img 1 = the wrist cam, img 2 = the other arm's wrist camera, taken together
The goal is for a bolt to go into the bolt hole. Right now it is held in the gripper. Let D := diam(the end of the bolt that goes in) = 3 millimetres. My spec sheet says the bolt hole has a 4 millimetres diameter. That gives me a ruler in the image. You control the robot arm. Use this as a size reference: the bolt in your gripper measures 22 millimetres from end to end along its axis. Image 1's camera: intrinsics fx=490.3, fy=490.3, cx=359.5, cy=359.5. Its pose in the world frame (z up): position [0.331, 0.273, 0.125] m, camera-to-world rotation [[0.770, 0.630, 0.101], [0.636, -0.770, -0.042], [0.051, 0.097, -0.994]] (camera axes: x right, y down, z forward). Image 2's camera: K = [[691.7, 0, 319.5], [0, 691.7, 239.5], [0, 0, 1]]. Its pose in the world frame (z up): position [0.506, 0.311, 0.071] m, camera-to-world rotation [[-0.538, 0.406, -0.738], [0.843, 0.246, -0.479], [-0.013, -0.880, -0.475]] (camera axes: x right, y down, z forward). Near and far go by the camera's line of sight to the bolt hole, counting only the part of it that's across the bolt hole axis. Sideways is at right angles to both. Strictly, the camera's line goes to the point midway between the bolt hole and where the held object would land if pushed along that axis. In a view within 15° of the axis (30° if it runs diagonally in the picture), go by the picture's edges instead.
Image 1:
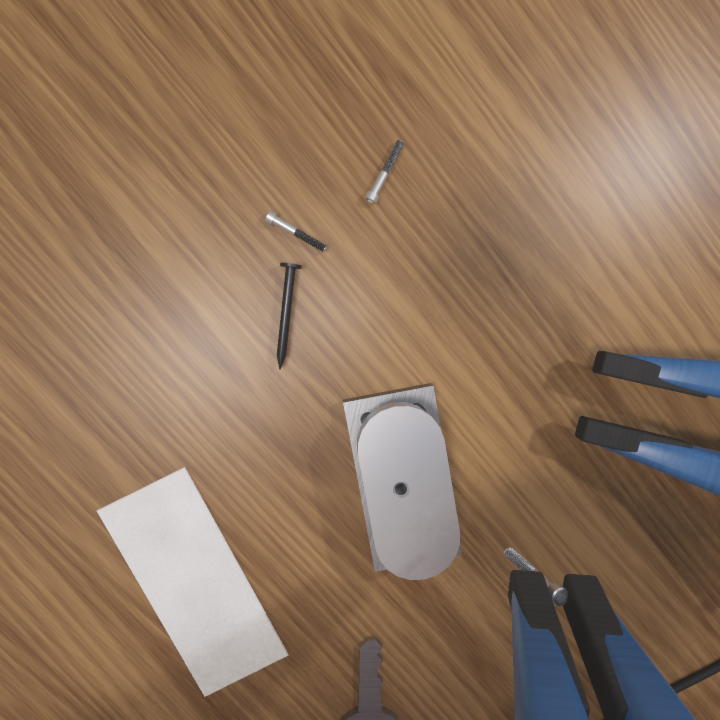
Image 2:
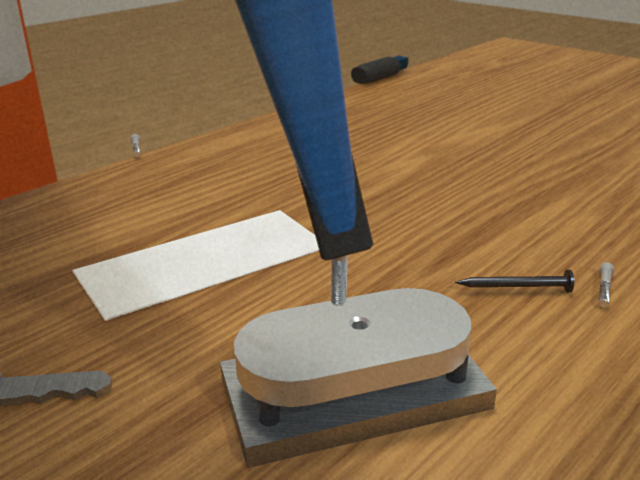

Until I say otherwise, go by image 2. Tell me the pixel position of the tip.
(338, 301)
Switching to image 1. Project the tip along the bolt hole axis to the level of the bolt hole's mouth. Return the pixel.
(482, 515)
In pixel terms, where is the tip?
(508, 552)
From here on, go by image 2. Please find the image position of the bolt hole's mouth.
(359, 323)
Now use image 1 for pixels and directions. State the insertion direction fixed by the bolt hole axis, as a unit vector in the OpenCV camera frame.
[-0.05, -0.10, 0.99]
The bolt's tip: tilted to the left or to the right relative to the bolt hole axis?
Left
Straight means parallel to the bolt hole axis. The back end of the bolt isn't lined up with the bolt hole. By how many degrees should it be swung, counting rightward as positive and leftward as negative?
-10°
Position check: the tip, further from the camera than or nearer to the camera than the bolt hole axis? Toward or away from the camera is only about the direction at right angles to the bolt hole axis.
Further
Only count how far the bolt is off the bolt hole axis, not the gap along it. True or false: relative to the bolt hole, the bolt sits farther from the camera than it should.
True
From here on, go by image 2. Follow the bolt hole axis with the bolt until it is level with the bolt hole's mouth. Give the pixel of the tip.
(338, 399)
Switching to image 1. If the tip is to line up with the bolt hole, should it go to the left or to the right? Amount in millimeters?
18.8 mm left
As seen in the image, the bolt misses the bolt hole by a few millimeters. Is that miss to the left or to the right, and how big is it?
To the right, 18.8 mm
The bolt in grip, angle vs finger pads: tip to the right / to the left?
Left
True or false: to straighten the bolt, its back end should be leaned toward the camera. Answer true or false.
true
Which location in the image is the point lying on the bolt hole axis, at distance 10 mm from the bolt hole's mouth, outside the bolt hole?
(405, 501)
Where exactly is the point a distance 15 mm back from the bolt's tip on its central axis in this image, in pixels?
(542, 581)
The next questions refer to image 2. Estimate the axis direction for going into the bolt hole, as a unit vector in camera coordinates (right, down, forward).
[0.01, 0.88, 0.47]
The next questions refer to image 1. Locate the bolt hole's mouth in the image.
(401, 489)
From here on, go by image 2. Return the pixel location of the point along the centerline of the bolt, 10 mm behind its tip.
(339, 262)
